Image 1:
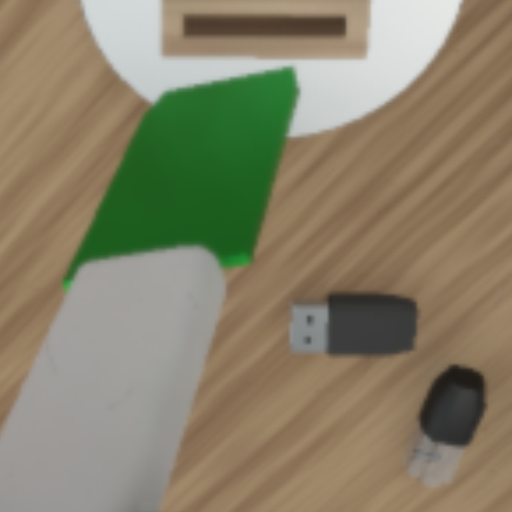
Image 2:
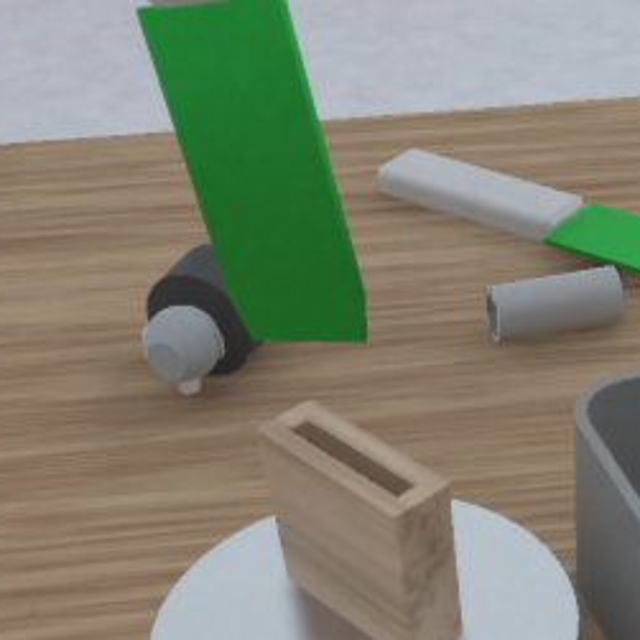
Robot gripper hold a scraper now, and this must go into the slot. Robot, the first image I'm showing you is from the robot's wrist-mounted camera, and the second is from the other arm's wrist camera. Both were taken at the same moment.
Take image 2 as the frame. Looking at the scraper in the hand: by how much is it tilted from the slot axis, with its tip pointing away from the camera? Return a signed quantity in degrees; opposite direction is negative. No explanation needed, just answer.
-10

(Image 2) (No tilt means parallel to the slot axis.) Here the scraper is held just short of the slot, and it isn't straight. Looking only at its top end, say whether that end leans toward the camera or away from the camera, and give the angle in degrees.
Away from the camera, 10°

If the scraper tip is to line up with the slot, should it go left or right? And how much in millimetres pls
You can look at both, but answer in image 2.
Right, 3.9 mm

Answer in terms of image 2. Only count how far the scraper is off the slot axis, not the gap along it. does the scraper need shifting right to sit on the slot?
yes

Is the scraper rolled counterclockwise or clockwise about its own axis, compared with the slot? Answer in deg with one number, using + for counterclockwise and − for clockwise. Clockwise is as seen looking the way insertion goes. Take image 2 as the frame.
19

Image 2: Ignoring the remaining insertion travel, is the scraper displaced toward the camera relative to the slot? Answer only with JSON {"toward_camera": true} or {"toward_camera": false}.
{"toward_camera": false}

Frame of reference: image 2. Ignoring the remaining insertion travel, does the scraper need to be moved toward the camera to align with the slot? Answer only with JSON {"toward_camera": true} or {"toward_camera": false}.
{"toward_camera": true}

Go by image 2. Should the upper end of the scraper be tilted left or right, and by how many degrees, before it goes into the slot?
Right, 7 degrees
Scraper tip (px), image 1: [229, 80]
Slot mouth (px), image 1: [264, 27]
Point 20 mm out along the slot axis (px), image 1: [271, 80]
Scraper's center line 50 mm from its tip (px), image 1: [160, 256]
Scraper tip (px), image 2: [309, 340]
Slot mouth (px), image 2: [350, 455]
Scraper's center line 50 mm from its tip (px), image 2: [215, 26]
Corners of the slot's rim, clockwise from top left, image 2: [288, 427], [307, 417], [415, 483], [396, 495]
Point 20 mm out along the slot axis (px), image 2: [335, 355]
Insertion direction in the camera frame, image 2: [0.03, 0.74, 0.67]
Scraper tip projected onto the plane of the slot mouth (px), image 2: [325, 439]
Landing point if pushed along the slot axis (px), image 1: [226, 27]
